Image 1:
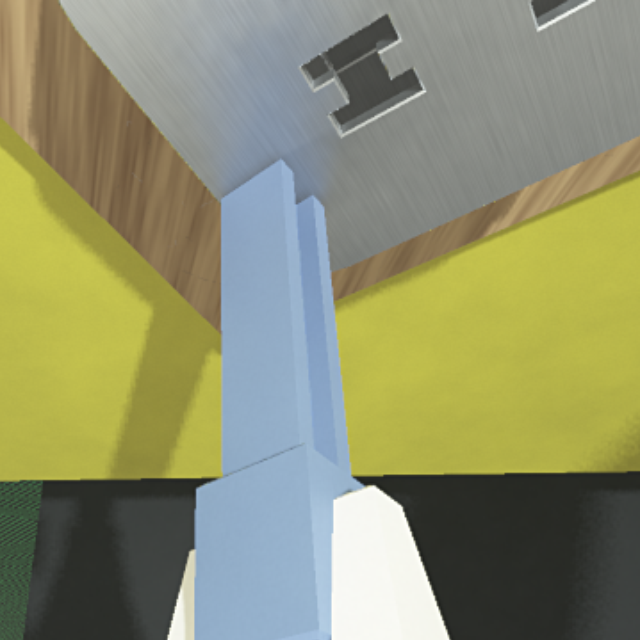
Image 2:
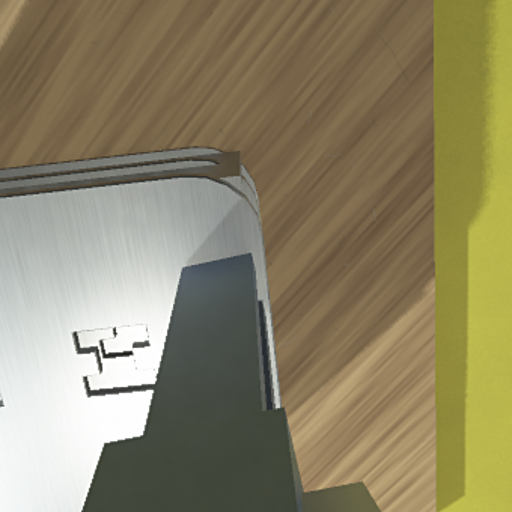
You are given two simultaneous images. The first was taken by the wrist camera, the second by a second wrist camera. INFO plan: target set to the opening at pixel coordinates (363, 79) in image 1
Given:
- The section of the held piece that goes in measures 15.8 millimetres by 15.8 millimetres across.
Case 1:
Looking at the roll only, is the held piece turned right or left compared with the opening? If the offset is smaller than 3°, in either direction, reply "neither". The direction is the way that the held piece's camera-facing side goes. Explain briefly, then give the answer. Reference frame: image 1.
Across its leading end, its midline runs from (245, 218) to (300, 183)
Matched to the opening, that would run from (243, 216) to (302, 185)
So it's rolled about 6° left
Answer: left
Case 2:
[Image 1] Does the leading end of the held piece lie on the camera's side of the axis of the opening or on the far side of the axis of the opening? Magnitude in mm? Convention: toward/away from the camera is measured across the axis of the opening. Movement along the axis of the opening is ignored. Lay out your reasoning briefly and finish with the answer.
Image 1: leading end at (272, 201), opening at (363, 79)
Image 2: leading end at (224, 291), opening at (115, 361)
Let g be the gap along the axis, d the offset away from image 1's camera, and s the offset to the right in image 1
s ≈ -19.9 mm
In image 1 it looks 18.1 mm out along the axis: 0.56 g + 0.82 d + 0.09 s = 18.1
In image 2 it looks -22.7 mm out along the axis: 0.49 g - 0.87 d + 0.09 s = -22.7
Solving: g = 0.2 mm, d = 24.1 mm
Answer: far side, 24.1 mm
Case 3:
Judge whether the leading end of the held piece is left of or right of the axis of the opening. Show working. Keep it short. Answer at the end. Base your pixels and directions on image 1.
Leading end at (272, 201), opening at (363, 79)
Gap along the axis ≈ 0.1 mm
Pushed straight in, it lands at (272, 201)
Its miss has a component of 101.9 px left
Scale that way ≈ 5.11 px/mm
Offset = 101.9 / 5.11 = 19.9 mm
Answer: left
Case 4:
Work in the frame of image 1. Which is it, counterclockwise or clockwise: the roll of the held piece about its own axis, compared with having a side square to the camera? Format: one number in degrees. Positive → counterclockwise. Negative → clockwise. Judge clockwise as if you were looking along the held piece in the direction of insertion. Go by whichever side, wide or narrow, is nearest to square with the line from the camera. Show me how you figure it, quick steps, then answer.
Across its leading end, its midline runs from (245, 218) to (300, 183)
Square to the camera, that would run from (238, 204) to (306, 198)
So it's rolled about 34° counterclockwise
Answer: 34
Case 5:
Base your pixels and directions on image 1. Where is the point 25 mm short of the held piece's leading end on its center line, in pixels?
(277, 288)
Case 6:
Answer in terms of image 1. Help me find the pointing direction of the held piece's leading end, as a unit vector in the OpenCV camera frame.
[0.00, -0.87, 0.50]
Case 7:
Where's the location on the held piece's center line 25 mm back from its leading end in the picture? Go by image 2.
(222, 338)
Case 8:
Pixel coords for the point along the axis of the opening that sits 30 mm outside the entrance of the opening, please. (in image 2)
(89, 433)
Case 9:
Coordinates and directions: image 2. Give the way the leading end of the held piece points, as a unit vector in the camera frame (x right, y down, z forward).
[-0.03, -0.38, 0.93]
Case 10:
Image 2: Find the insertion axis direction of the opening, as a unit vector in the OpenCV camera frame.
[-0.03, -0.38, 0.93]
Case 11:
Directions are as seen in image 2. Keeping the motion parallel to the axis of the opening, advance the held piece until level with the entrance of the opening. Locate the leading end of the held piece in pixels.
(224, 291)
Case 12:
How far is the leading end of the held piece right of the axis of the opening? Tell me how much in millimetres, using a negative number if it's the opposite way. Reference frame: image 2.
20.7
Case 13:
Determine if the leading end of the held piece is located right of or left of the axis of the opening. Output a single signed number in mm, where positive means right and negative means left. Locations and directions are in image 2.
20.7
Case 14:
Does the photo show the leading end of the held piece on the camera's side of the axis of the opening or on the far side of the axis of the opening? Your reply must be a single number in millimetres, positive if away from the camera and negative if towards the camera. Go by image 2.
-23.5
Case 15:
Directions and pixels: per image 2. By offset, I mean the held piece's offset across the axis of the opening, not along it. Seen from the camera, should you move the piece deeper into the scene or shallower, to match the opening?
Deeper
